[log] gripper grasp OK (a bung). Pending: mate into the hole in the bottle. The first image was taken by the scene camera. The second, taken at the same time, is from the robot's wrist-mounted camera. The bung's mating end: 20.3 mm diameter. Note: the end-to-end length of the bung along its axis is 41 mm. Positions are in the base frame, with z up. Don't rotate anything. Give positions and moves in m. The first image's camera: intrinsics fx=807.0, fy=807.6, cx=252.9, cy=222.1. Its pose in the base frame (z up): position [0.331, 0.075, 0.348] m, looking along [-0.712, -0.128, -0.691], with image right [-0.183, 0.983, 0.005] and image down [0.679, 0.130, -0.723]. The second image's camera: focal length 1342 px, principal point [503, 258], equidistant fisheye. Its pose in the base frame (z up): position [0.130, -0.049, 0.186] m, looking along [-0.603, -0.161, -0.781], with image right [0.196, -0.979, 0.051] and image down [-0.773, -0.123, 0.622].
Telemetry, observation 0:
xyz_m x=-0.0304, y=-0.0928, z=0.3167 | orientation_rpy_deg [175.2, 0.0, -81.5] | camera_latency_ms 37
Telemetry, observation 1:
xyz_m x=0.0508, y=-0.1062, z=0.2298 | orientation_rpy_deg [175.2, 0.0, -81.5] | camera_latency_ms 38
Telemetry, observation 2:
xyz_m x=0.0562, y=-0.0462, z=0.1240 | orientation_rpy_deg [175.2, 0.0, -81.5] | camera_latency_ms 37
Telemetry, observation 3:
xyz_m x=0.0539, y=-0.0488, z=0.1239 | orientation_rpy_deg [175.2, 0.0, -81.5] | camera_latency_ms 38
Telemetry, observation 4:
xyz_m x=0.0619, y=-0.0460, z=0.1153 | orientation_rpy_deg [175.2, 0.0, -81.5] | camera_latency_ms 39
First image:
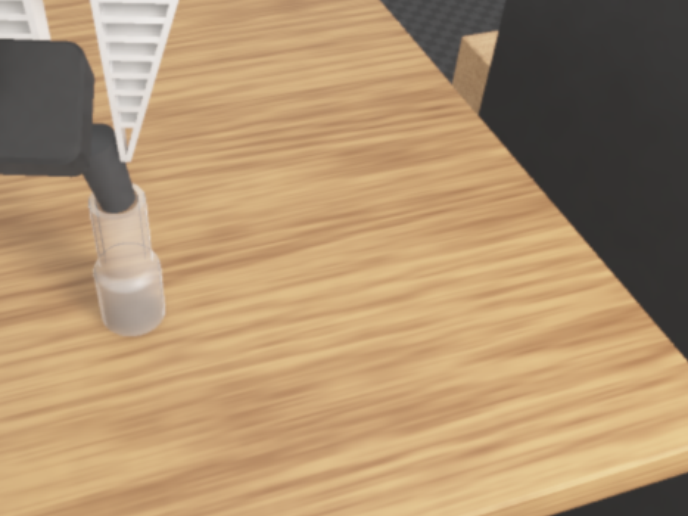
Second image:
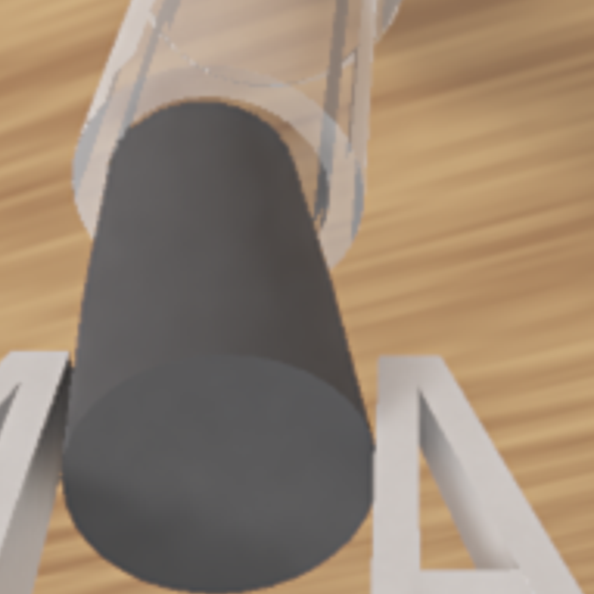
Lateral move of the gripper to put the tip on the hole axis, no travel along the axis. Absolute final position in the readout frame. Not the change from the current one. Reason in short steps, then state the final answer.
Now at x=0.0619, y=-0.0460, z=0.1153
Move by x=-0.0018, y=-0.0013, z=0.0000
x: 0.0619 - 0.0018 = 0.0601
y: -0.0460 - 0.0013 = -0.0473
z: 0.1153 + 0.0000 = 0.1153
Final answer: x=0.0601, y=-0.0473, z=0.1153

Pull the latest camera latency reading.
39 ms

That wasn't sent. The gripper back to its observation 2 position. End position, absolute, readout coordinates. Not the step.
x=0.0562, y=-0.0462, z=0.1240
